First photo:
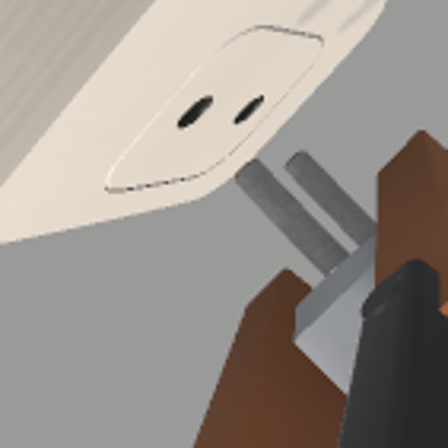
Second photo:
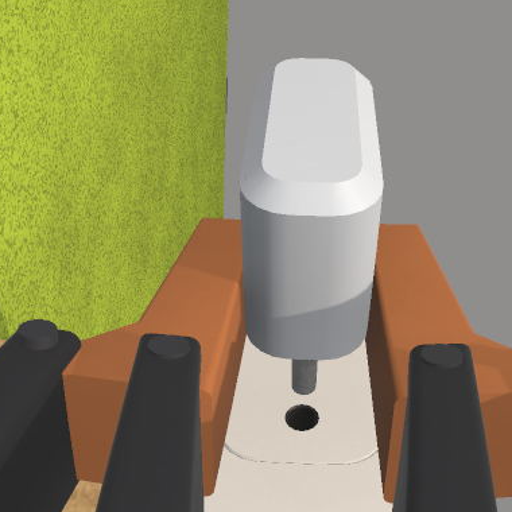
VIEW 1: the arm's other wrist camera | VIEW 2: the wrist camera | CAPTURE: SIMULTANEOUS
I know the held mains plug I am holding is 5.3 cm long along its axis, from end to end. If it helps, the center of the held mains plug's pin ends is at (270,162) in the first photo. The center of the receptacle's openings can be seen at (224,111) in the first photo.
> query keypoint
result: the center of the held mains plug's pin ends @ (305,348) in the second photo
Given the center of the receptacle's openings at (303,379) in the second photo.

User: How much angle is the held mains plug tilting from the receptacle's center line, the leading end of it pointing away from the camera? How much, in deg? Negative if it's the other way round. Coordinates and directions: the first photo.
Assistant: 0

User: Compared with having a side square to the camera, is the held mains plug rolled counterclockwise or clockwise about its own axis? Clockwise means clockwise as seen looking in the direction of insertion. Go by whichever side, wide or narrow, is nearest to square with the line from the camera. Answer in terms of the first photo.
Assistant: counterclockwise

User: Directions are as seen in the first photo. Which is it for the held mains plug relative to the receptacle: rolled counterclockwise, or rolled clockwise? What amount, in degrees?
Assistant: 0°

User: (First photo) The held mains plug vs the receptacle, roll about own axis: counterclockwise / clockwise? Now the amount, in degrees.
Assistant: 0°

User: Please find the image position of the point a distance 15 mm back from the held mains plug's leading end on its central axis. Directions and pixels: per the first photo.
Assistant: (343,238)

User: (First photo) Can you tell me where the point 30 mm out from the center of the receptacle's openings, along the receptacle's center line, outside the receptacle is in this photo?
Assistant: (366,260)

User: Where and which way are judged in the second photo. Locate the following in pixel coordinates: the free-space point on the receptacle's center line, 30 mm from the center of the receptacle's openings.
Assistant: (307,275)

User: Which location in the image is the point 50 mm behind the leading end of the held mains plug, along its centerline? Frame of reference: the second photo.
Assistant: (313,127)

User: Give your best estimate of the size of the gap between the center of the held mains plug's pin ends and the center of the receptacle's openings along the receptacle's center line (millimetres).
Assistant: 10.4 mm

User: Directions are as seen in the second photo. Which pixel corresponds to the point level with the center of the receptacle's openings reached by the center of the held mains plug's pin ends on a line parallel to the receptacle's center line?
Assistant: (303,380)

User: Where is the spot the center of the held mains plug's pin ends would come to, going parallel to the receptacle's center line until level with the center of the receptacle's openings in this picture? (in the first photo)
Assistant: (222,111)

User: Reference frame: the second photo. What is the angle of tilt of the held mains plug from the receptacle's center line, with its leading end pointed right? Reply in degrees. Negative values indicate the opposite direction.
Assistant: 0
